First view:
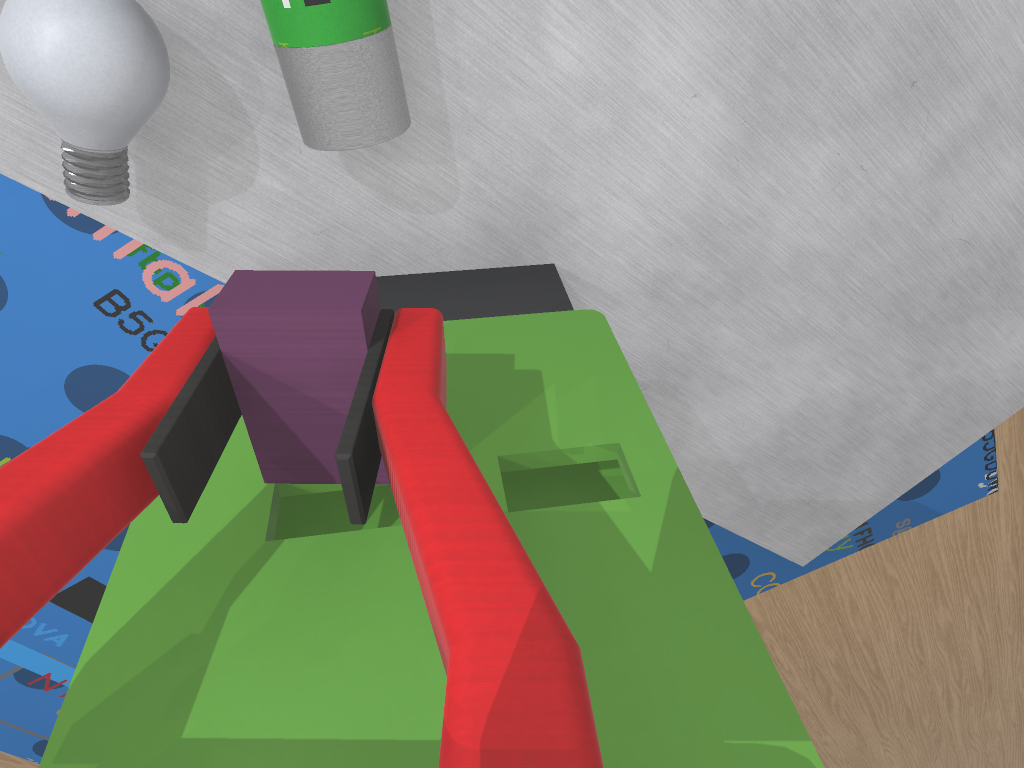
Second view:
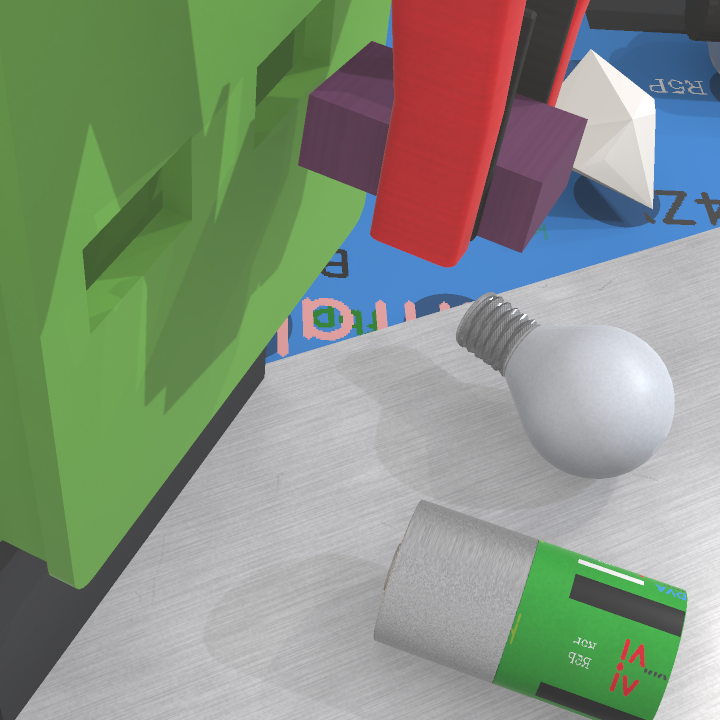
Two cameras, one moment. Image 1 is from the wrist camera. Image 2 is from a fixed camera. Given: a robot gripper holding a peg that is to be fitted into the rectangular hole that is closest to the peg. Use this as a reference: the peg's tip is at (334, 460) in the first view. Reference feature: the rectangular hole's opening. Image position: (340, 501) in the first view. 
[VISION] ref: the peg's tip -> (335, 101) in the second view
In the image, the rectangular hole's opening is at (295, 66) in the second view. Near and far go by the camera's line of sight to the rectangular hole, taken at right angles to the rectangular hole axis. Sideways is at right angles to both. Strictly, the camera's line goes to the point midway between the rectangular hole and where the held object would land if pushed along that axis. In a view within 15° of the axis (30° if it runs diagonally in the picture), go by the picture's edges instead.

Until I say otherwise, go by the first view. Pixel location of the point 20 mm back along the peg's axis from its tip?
(316, 380)
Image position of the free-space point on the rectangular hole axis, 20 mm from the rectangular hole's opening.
(322, 427)
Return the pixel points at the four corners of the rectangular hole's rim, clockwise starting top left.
(275, 480), (407, 465), (410, 524), (264, 541)
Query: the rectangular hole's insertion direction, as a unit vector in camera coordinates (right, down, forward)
[0.00, 0.79, 0.62]
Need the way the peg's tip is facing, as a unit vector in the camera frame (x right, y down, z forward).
[0.00, 0.79, 0.62]
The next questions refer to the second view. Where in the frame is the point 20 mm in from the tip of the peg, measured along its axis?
(446, 143)
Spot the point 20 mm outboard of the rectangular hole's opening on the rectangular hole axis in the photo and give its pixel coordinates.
(406, 107)
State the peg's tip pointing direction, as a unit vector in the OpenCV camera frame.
[-0.90, -0.38, 0.22]
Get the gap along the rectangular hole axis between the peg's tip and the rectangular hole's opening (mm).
7.6
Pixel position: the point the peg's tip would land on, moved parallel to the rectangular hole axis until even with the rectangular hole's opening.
(294, 86)
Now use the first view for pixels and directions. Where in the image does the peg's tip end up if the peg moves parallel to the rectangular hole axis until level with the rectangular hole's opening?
(340, 486)
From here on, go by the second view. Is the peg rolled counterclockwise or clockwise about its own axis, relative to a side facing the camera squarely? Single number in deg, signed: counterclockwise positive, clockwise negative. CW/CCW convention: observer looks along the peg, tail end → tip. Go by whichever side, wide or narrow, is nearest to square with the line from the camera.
30
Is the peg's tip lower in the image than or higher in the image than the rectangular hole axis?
Lower
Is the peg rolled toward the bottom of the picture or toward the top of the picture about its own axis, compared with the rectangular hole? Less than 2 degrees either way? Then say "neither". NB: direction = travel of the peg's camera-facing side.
Up
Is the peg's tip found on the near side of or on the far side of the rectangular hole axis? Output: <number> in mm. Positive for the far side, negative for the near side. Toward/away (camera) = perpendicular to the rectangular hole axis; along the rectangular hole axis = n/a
2.7
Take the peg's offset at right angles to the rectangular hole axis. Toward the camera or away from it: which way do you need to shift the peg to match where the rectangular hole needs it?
Toward
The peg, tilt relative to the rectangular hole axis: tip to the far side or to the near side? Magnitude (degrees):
0 degrees
